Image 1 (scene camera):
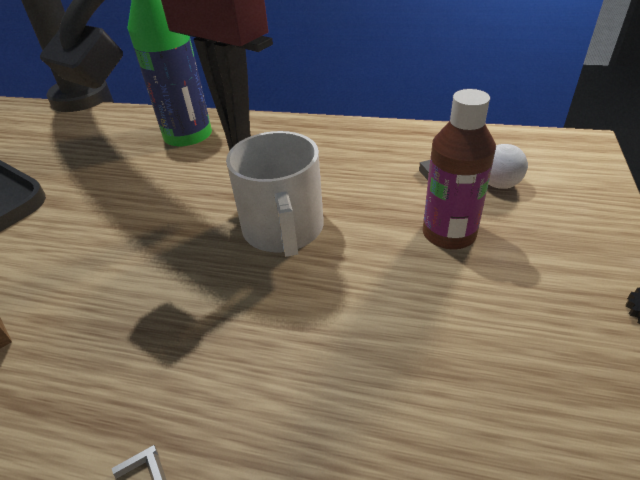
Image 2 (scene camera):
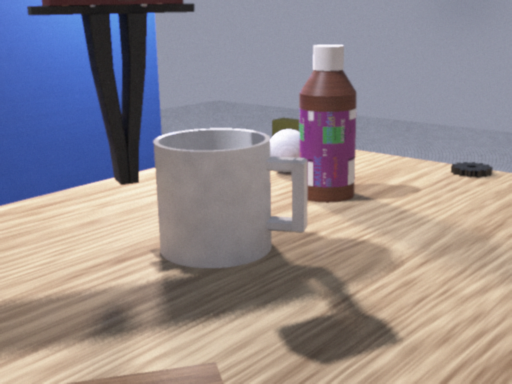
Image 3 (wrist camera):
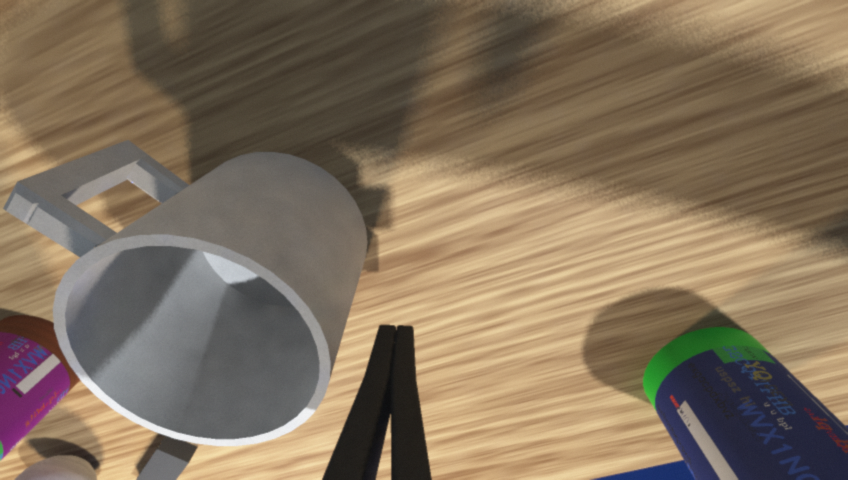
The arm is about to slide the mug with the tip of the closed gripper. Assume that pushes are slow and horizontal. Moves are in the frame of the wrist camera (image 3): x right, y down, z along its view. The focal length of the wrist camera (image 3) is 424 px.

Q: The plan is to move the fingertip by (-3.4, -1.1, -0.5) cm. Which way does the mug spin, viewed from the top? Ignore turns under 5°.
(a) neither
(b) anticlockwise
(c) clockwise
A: a

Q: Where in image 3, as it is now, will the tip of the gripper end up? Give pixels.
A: (307, 321)

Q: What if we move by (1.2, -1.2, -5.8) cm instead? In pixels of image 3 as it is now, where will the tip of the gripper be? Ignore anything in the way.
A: (427, 354)

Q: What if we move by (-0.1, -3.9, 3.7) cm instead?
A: (398, 246)

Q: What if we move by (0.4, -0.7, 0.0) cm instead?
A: (406, 328)
